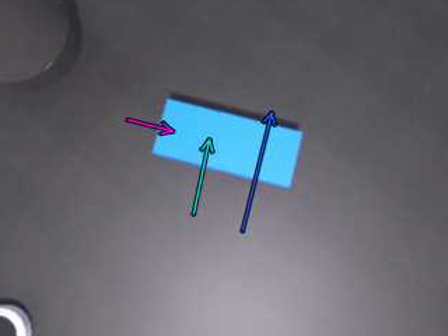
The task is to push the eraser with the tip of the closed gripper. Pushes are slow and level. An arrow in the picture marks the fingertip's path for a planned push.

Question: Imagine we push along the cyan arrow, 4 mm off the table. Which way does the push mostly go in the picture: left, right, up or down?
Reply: up

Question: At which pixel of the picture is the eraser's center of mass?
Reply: [228, 144]

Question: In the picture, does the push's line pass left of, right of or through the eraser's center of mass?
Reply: Left of it

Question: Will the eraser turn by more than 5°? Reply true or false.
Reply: true
